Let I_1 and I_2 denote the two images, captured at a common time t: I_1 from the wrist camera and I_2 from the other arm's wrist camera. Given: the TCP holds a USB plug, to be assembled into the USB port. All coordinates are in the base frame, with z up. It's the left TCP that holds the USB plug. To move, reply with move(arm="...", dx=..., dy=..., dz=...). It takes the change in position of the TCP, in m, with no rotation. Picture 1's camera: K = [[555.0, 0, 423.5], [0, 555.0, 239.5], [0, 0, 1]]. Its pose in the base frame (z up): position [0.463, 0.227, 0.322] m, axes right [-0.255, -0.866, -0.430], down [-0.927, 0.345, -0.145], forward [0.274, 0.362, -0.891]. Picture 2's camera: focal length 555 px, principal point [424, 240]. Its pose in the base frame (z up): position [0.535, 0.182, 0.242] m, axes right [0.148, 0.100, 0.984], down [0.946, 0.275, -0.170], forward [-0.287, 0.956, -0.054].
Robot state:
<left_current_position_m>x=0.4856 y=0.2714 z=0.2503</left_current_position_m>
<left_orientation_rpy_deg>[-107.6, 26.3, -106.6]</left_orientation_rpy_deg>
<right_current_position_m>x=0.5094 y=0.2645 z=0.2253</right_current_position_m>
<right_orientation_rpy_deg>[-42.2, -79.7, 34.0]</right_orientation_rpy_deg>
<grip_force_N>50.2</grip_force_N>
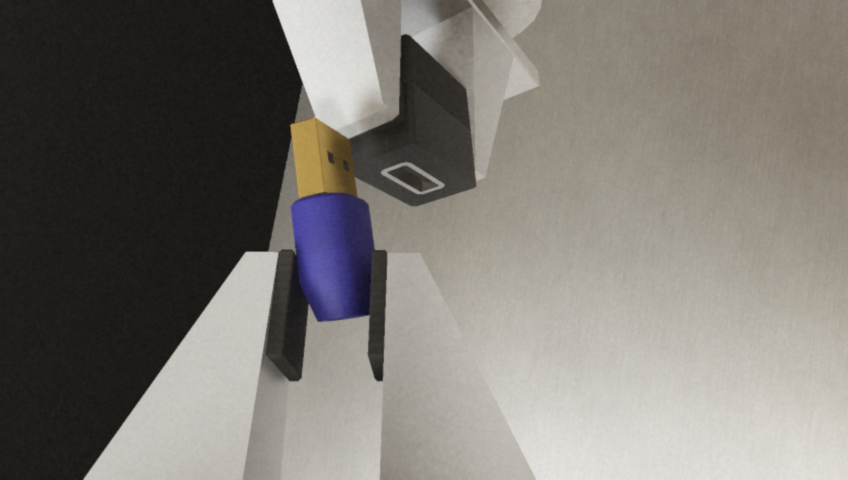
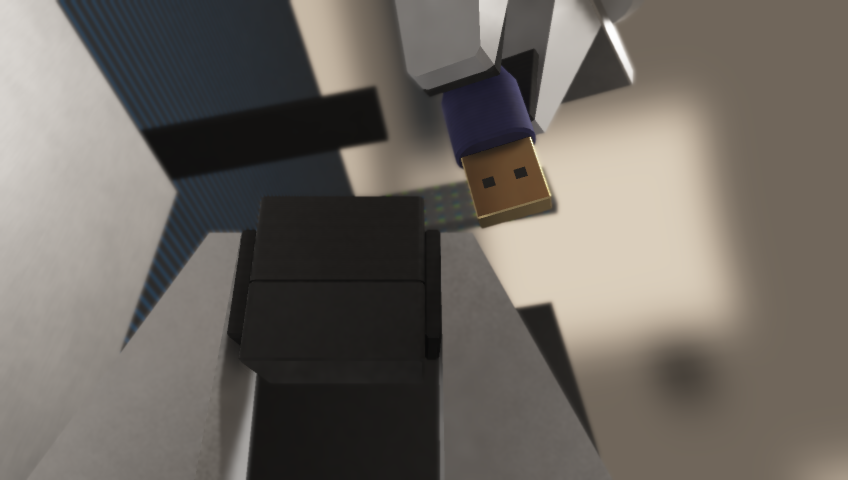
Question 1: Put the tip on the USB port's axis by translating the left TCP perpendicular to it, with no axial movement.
move(arm="left", dx=-0.0039, dy=-0.0026, dz=-0.0262)
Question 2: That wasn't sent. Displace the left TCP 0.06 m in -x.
move(arm="left", dx=-0.0600, dy=0.0000, dz=0.0000)
